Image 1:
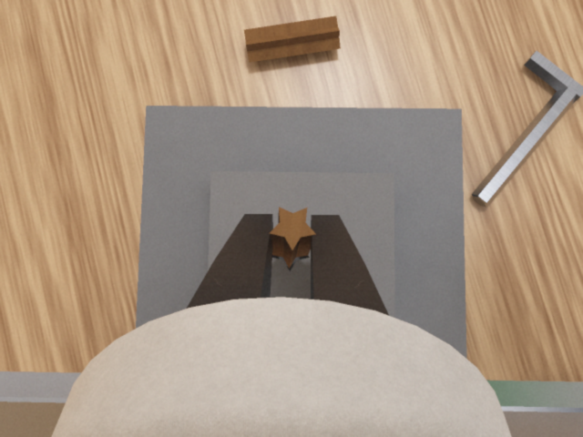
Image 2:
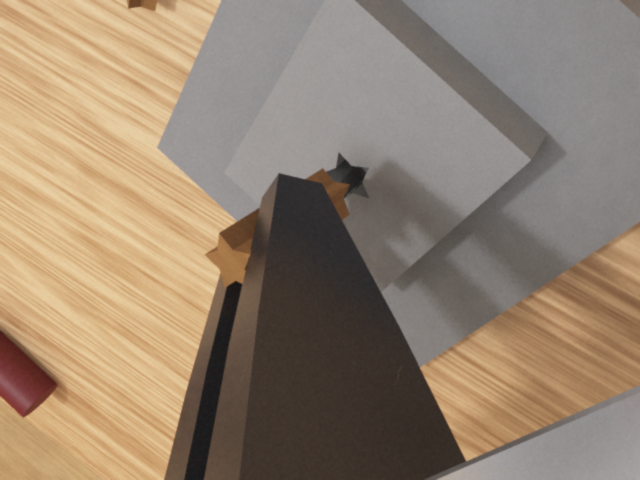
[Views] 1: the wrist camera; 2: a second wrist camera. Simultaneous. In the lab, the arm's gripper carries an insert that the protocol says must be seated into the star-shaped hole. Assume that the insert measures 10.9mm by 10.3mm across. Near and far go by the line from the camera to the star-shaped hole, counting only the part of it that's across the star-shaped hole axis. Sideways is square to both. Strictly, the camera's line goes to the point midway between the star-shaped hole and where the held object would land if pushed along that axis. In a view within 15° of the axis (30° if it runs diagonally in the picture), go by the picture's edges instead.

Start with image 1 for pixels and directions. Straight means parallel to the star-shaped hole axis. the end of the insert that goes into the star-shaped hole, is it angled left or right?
left

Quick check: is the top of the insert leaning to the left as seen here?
No.

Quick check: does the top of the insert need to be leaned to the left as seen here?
Yes.

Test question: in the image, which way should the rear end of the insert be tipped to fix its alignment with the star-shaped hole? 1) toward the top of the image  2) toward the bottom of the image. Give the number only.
2
